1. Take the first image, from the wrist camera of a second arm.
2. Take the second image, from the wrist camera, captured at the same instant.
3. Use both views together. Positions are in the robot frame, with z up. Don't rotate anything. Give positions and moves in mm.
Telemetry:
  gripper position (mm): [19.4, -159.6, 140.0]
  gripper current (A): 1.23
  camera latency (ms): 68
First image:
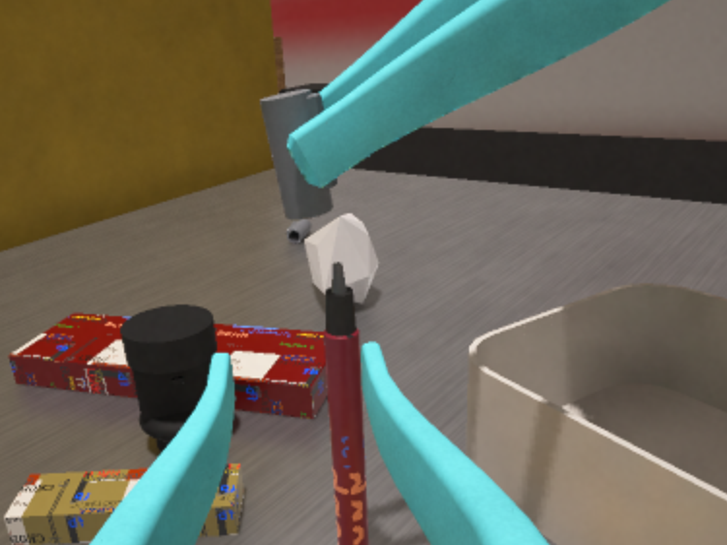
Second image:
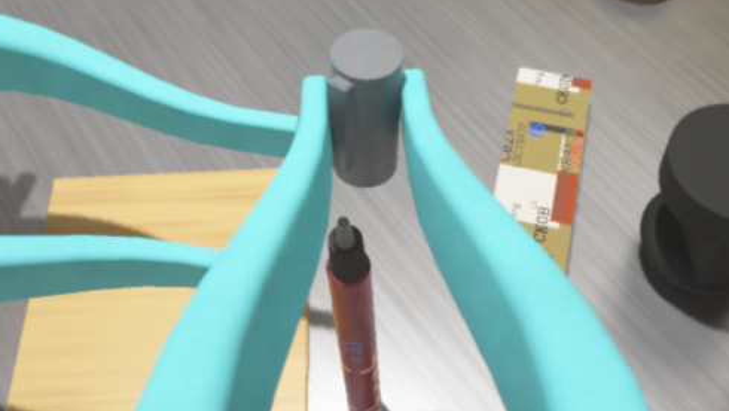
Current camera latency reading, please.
68 ms

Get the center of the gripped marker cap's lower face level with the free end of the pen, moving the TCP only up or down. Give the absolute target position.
[19.4, -159.6, 126.3]
